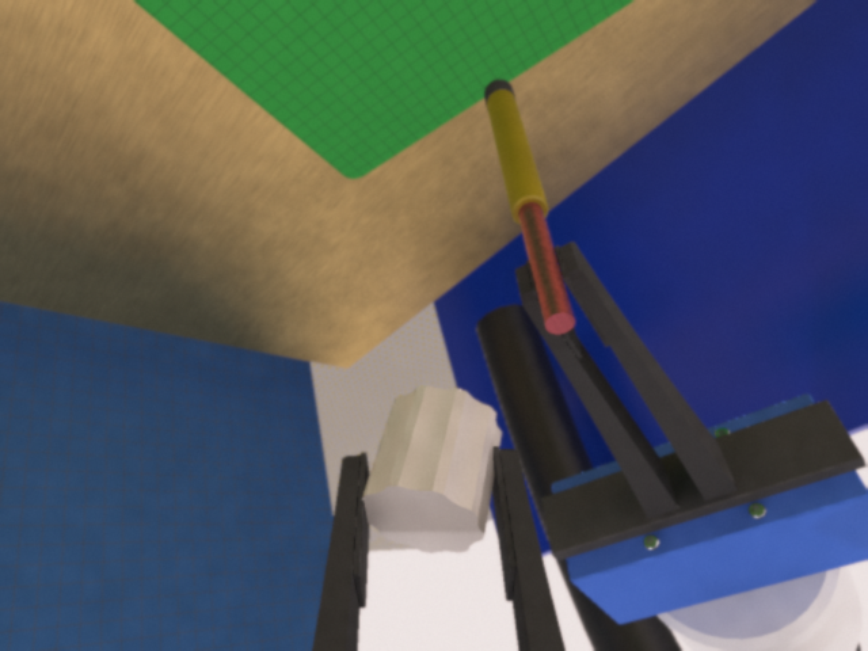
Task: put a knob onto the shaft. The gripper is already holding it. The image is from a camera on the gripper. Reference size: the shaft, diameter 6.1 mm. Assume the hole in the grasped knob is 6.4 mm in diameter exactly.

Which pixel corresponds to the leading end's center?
(445, 421)
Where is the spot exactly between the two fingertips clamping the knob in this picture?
(430, 466)
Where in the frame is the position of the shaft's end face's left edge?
(545, 325)
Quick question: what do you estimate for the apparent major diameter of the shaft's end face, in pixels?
30 px
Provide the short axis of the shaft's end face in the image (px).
21 px
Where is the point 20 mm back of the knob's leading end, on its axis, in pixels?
(425, 503)
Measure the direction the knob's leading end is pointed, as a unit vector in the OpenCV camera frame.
[0.21, -0.69, 0.70]
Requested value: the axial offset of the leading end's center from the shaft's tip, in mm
10.5 mm
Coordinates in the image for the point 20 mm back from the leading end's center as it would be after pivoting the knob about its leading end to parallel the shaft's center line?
(451, 505)
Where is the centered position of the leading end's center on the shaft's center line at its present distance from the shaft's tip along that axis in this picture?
(569, 360)
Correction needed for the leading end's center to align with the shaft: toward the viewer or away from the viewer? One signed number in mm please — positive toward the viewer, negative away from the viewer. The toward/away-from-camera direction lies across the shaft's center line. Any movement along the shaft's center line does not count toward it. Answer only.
13.4
